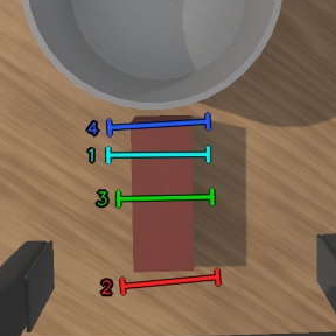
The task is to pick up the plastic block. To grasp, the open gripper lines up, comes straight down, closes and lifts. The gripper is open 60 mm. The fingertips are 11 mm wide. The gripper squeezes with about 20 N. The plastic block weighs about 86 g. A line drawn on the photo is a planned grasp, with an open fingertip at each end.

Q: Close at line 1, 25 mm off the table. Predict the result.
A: It's held firmly, and lifts cleanly.
